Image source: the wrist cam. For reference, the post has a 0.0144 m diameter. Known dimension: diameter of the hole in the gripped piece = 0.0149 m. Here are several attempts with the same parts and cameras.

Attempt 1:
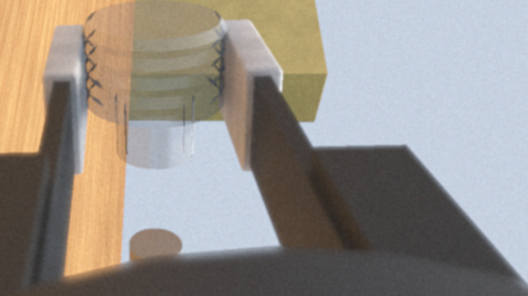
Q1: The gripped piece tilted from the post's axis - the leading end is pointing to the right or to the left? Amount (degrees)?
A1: 0 degrees
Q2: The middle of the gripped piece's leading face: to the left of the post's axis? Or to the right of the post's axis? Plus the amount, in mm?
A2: 0.0 mm
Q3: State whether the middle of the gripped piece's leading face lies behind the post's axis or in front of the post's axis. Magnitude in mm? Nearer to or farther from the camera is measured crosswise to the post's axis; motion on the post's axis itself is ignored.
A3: 0.0 mm

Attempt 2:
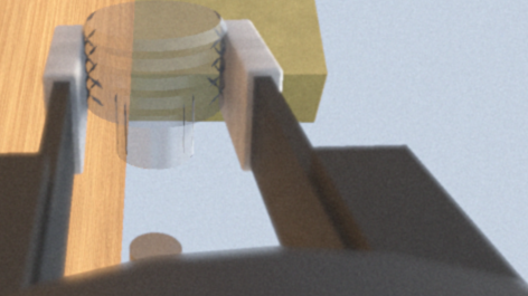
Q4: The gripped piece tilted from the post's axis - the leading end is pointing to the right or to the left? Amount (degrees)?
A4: 0 degrees
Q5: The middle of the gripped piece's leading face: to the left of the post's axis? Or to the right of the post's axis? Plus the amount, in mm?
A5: 0.0 mm
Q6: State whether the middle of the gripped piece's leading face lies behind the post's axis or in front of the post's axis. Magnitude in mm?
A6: 0.0 mm

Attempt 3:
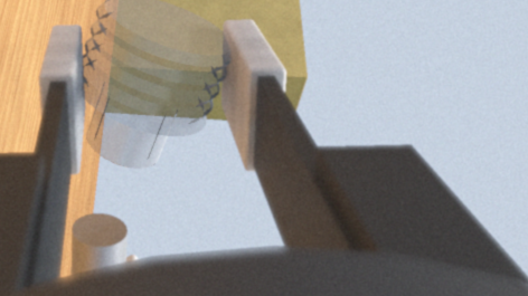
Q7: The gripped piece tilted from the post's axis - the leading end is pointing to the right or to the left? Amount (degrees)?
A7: Left, 16 degrees
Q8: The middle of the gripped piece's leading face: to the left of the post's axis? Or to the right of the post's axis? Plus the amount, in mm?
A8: Right, 5.0 mm
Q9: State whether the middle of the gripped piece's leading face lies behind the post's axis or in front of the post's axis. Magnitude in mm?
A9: Behind, 7.1 mm

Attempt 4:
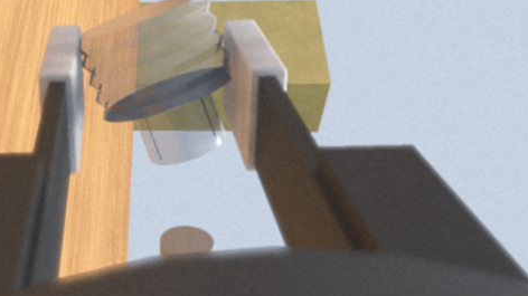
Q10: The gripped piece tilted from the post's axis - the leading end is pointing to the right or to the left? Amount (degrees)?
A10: Right, 20 degrees
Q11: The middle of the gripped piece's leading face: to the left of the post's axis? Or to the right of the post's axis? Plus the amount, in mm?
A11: Right, 0.2 mm
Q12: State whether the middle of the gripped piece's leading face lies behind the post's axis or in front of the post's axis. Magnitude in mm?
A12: In front, 4.1 mm

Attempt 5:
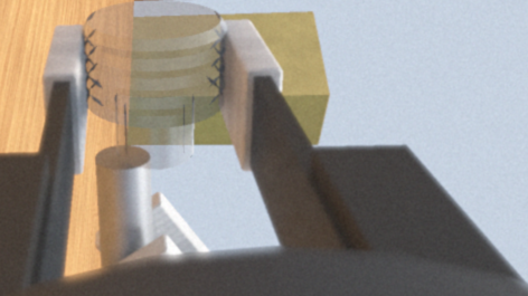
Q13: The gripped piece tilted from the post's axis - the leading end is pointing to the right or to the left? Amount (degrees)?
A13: Left, 1 degree
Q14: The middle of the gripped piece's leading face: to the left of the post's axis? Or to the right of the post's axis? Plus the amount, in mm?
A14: Right, 8.3 mm
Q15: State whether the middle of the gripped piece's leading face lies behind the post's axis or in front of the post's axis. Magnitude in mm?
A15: In front, 1.6 mm

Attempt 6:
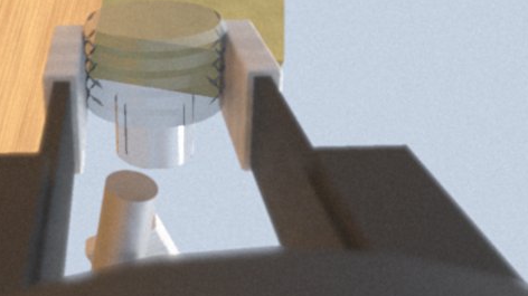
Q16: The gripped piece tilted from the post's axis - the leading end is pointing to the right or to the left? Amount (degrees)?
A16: Right, 10 degrees
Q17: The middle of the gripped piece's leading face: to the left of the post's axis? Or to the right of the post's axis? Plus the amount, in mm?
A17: Right, 4.1 mm
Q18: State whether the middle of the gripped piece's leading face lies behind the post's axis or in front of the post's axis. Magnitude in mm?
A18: In front, 2.2 mm

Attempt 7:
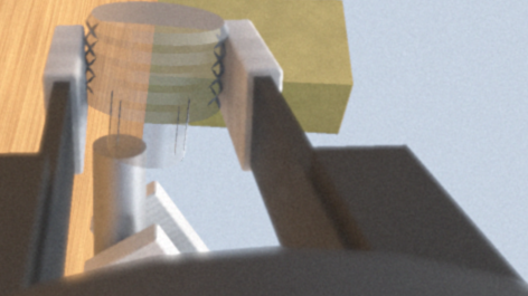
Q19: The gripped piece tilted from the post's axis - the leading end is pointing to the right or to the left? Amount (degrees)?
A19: Left, 4 degrees
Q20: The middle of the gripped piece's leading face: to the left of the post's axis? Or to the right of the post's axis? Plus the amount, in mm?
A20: Right, 6.8 mm
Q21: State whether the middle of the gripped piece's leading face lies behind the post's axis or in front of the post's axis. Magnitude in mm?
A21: In front, 6.5 mm

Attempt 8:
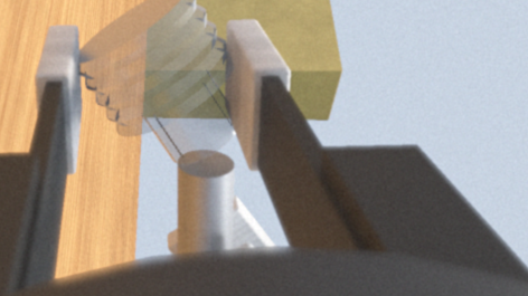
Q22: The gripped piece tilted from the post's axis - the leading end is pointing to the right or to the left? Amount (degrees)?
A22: Right, 32 degrees
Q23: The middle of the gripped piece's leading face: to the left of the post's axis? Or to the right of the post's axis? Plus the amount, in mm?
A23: Left, 0.1 mm
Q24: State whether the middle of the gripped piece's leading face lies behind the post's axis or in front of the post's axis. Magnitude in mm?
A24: 0.0 mm
